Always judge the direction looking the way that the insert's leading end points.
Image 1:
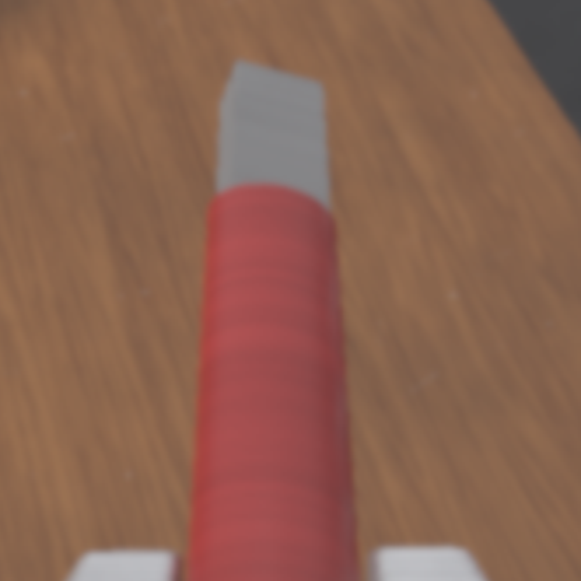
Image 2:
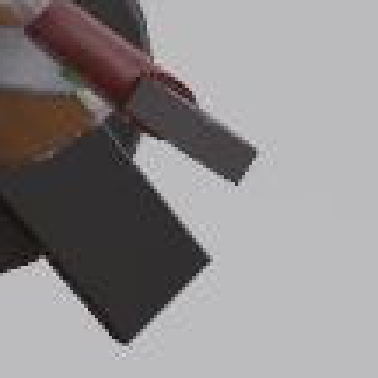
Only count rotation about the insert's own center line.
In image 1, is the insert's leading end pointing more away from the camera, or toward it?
away
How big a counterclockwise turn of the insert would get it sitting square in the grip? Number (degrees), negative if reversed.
19
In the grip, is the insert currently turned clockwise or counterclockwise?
clockwise
